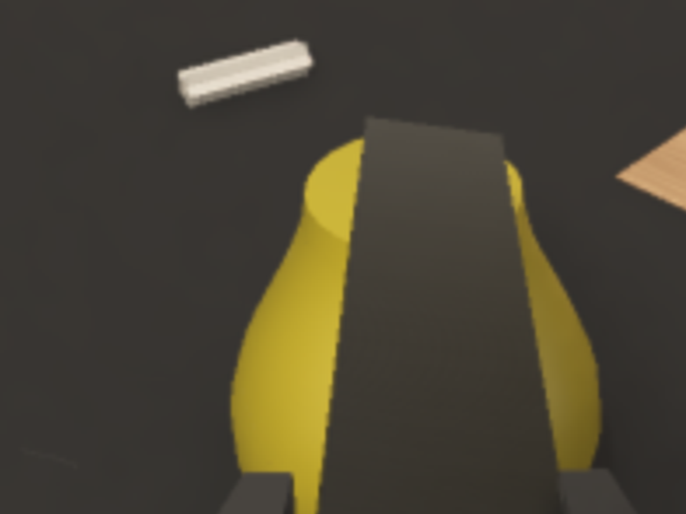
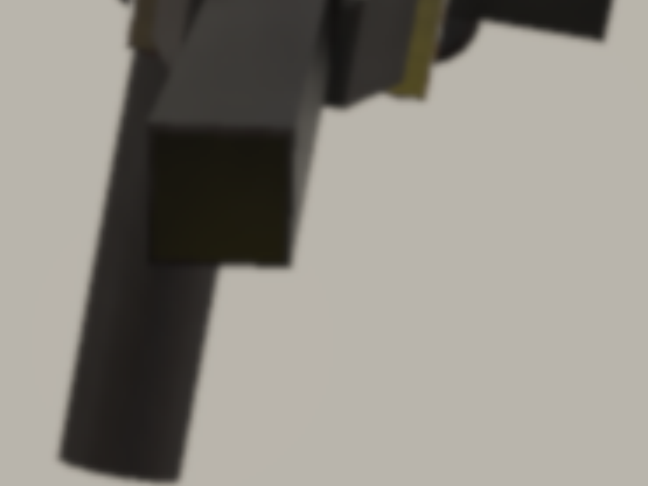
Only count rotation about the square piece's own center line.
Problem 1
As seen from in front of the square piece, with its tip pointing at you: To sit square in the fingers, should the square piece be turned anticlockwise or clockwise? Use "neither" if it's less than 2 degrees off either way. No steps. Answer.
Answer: Clockwise
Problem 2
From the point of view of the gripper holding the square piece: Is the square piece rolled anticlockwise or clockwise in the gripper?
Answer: Clockwise
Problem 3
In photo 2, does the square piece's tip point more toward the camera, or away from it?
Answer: Toward
